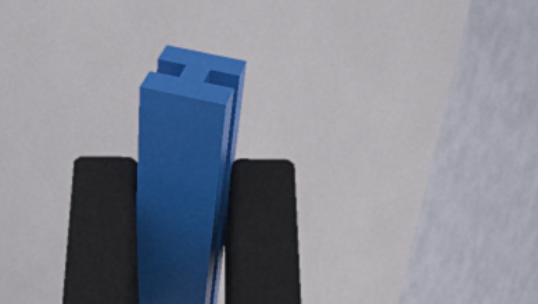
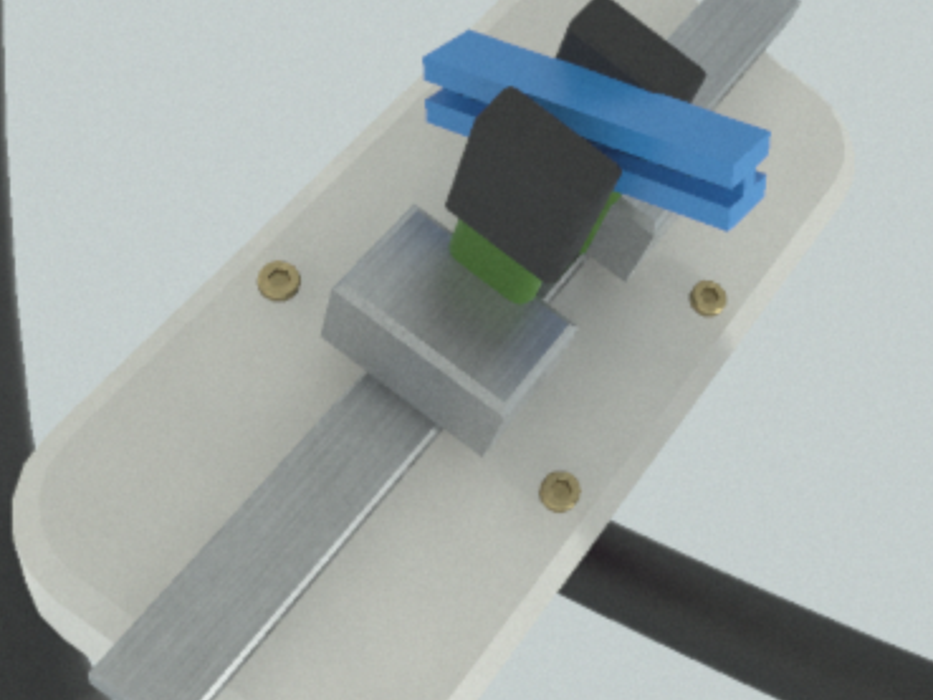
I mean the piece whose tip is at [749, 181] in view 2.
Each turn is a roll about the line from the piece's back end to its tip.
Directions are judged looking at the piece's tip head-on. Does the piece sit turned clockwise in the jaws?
yes

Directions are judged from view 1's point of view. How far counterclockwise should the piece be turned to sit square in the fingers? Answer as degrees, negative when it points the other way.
16
